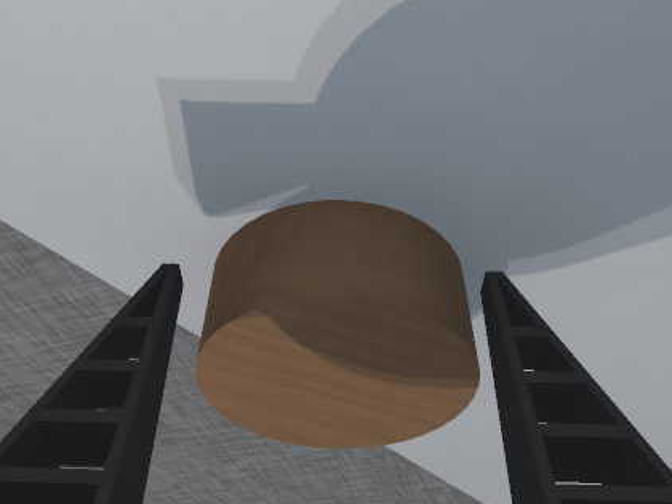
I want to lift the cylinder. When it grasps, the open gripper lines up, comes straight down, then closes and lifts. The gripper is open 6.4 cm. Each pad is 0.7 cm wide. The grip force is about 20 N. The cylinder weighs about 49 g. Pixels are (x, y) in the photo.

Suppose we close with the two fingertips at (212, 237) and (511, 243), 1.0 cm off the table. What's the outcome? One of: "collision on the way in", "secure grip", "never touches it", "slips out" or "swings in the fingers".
slips out
